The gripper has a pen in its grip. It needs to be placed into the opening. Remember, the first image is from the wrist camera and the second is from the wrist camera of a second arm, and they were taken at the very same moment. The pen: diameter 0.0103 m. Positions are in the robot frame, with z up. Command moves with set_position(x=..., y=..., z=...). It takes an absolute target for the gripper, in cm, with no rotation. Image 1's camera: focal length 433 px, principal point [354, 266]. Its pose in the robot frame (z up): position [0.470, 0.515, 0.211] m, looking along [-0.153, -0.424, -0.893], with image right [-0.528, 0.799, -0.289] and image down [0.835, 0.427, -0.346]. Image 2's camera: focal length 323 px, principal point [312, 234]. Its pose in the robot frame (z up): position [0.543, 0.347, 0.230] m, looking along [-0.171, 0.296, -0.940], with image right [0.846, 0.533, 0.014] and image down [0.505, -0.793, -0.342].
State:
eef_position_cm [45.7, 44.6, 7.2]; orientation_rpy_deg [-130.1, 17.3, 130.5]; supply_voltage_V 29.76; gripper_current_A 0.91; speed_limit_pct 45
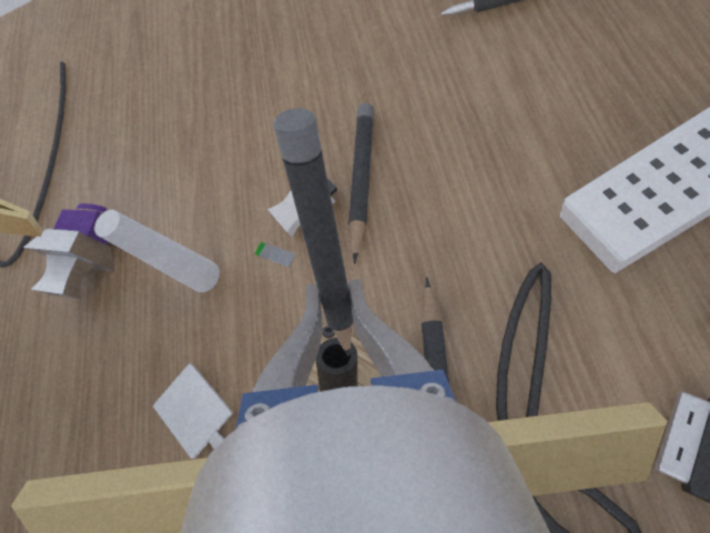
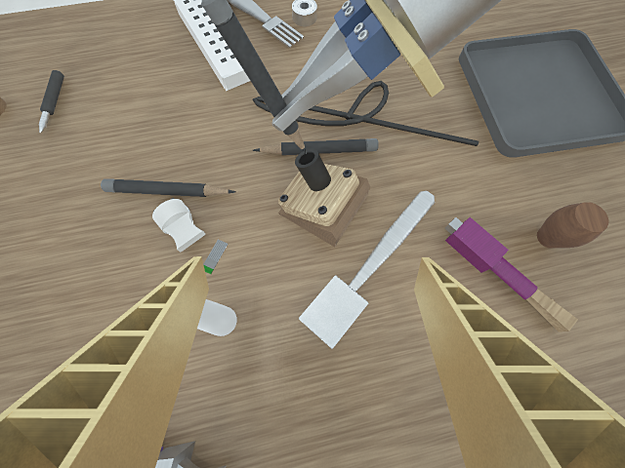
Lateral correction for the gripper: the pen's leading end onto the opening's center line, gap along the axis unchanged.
set_position(x=46.0, y=44.2, z=7.3)
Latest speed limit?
45%
